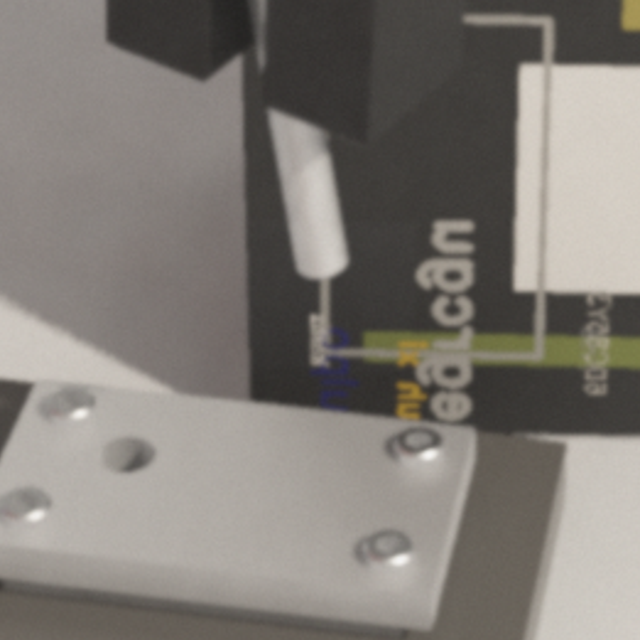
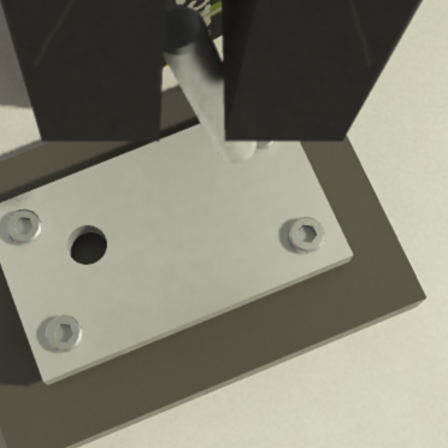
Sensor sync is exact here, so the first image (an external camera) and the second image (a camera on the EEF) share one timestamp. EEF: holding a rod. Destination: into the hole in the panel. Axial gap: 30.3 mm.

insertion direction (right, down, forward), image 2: [0.06, 0.30, 0.95]
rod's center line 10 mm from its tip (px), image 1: [308, 183]
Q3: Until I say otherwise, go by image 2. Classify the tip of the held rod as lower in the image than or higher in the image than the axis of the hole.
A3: higher
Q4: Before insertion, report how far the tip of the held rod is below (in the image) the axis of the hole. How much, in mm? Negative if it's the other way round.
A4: -5.9
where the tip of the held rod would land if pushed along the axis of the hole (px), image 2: [231, 206]
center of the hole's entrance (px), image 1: [126, 454]
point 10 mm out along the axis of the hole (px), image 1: [123, 382]
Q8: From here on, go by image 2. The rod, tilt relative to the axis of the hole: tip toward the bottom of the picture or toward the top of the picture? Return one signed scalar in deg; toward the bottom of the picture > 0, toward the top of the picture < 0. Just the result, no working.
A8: 1
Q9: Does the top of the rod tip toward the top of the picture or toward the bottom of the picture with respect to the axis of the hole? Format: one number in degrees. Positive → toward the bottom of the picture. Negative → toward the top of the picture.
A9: -1
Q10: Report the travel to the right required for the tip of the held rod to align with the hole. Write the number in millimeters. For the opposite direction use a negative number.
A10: -22.8
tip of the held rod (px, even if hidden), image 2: [236, 144]
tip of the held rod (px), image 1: [323, 268]
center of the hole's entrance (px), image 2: [87, 244]
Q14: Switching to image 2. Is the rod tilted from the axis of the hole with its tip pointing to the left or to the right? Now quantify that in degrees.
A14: 11 deg right
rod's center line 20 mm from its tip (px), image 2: [207, 85]
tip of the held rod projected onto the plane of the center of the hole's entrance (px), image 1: [325, 495]
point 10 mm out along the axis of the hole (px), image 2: [79, 229]
